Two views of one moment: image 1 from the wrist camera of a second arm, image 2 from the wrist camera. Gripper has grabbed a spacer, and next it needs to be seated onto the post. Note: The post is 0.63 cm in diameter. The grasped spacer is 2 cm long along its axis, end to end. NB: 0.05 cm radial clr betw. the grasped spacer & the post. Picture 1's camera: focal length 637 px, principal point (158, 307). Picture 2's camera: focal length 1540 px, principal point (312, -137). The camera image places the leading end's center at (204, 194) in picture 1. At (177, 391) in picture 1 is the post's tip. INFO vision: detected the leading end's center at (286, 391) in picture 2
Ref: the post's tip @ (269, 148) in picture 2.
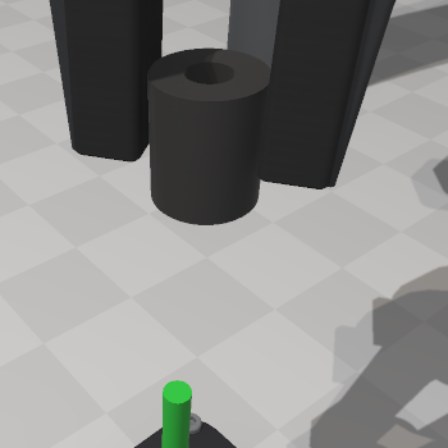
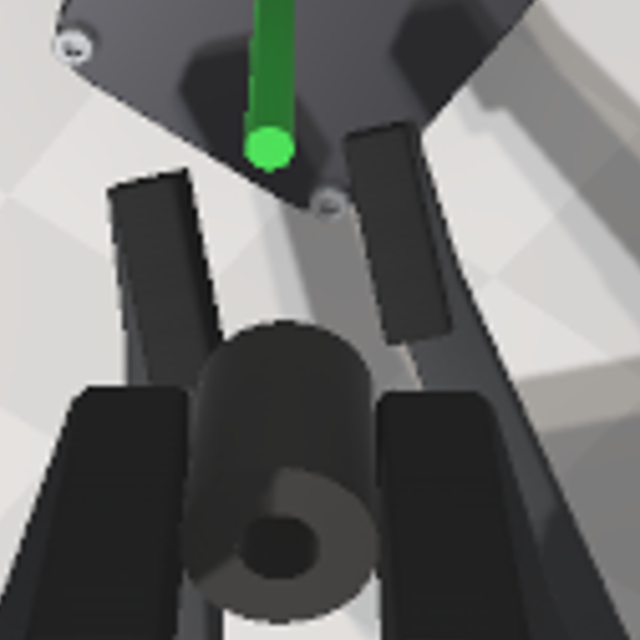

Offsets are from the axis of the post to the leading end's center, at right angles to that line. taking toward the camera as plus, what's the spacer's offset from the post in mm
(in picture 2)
+2.3 mm

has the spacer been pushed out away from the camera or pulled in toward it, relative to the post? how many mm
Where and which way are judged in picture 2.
pulled in toward the camera, 2.3 mm

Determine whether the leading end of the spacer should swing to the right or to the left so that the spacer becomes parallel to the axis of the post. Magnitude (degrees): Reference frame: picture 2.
Left, 1.1°

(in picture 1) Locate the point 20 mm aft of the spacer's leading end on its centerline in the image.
(209, 74)

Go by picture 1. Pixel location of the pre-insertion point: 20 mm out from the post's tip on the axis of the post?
(179, 326)

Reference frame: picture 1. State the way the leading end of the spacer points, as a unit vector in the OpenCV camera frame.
[0.02, 0.72, 0.69]

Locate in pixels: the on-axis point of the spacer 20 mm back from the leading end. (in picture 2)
(279, 546)

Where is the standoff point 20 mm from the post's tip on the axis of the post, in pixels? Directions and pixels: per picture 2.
(265, 238)

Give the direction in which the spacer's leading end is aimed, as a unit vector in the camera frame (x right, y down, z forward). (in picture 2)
[0.02, -0.35, 0.94]

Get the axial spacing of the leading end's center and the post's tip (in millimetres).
49.4 mm

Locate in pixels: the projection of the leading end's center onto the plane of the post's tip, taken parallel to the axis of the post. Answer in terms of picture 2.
(290, 133)

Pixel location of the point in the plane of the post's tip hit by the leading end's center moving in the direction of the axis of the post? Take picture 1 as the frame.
(192, 386)
